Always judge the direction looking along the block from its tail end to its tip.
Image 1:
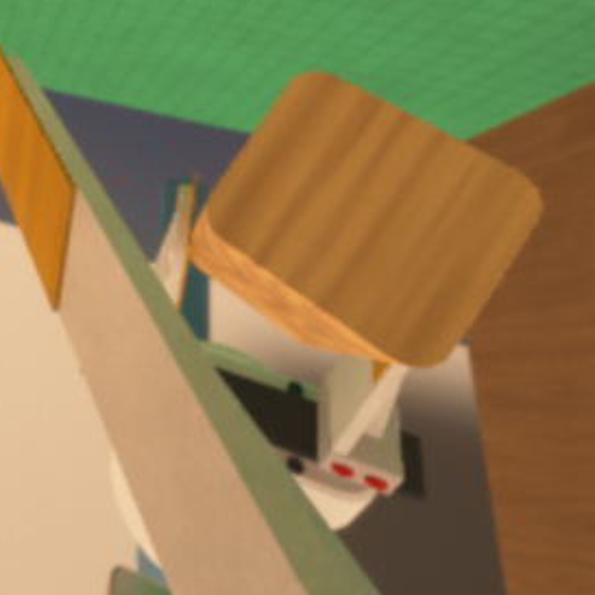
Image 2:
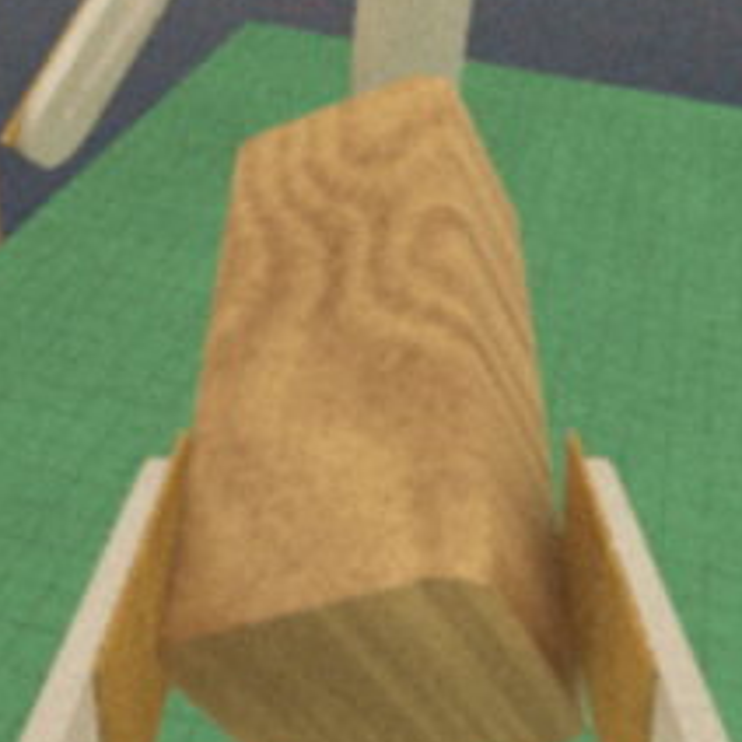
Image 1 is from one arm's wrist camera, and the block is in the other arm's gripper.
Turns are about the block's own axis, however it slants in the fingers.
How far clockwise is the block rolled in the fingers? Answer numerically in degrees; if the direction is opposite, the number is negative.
-24
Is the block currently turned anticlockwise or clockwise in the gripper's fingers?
Anticlockwise
